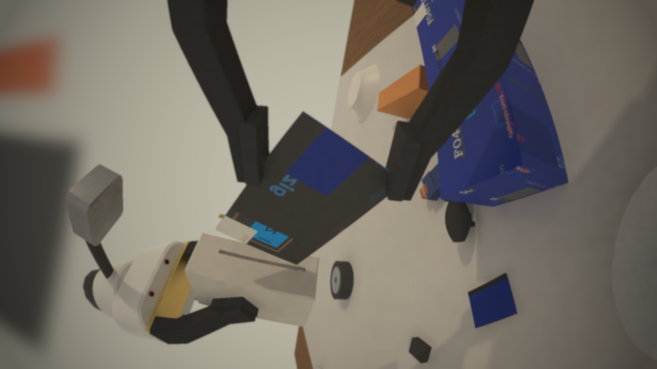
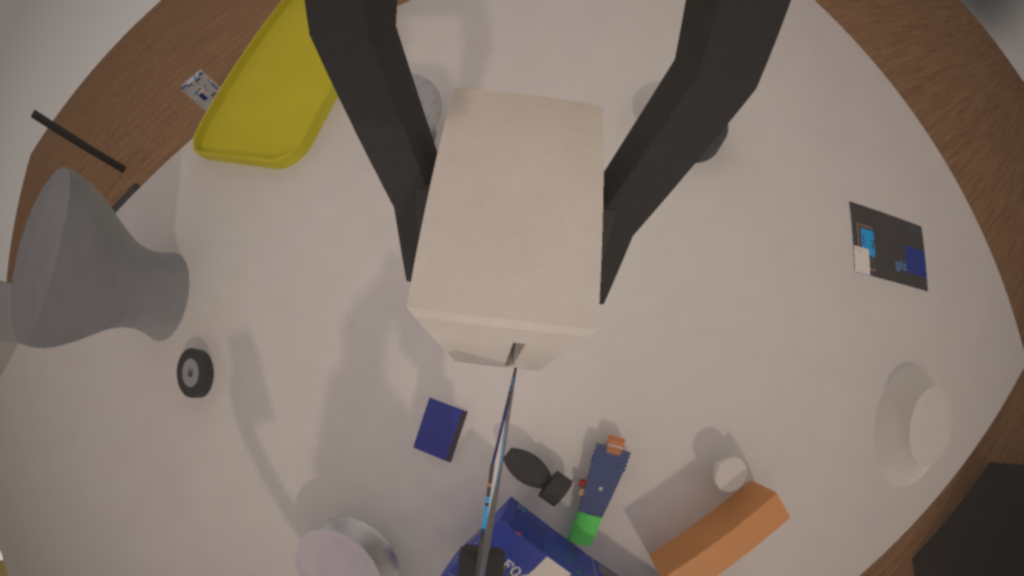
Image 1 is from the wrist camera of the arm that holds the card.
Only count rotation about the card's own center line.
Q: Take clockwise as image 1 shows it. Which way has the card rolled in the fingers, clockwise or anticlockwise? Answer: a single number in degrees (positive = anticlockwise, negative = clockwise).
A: 5
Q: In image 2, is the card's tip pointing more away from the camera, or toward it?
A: toward
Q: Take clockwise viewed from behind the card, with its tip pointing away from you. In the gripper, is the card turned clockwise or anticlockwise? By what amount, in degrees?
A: anticlockwise, 5 deg
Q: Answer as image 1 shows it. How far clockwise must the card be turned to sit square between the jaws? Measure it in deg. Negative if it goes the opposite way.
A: 5
